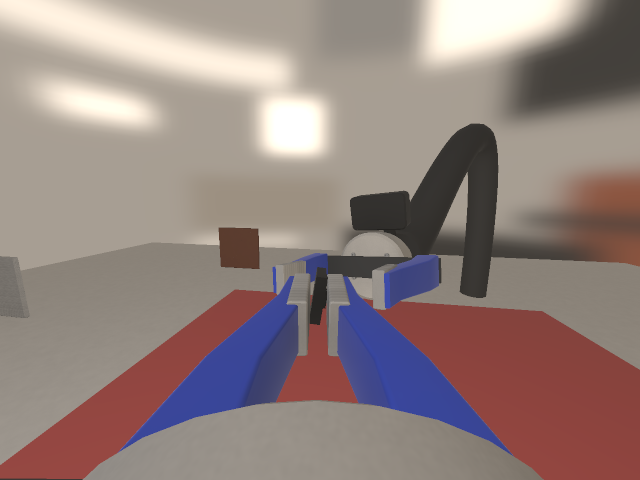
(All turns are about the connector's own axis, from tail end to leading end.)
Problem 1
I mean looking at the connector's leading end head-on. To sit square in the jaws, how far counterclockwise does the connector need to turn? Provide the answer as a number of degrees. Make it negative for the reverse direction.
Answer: -8
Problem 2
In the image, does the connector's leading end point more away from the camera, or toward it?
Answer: Away
